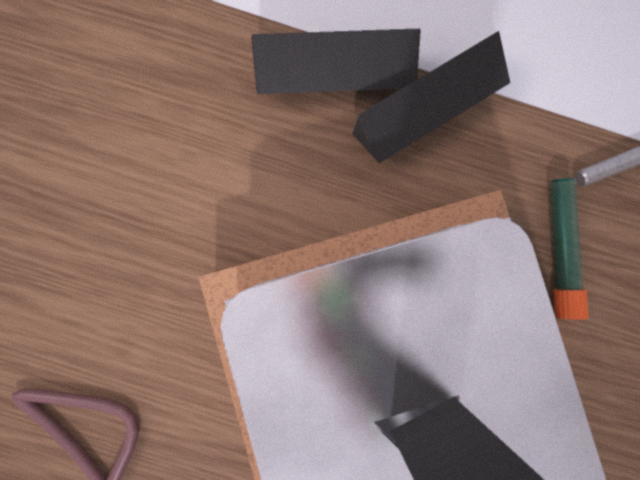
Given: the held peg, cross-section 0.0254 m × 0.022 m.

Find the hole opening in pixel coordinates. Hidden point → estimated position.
[424, 435]
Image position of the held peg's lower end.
[431, 432]
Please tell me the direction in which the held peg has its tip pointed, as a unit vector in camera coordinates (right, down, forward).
[-0.03, 0.05, 1.00]
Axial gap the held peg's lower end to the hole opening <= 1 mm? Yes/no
yes
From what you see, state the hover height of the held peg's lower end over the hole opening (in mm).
0
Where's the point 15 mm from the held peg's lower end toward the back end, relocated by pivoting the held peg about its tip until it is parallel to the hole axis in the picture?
[446, 453]
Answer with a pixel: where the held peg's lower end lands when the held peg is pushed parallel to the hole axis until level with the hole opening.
[431, 432]
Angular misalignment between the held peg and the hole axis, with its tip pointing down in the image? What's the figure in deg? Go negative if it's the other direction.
0
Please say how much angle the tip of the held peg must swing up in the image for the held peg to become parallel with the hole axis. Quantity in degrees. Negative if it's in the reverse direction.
0
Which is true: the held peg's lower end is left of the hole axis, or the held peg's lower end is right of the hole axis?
right
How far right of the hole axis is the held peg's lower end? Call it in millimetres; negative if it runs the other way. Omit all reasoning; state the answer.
2
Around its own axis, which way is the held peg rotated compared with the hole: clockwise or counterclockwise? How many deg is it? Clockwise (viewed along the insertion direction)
10° counterclockwise
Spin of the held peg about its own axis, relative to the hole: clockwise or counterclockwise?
counterclockwise
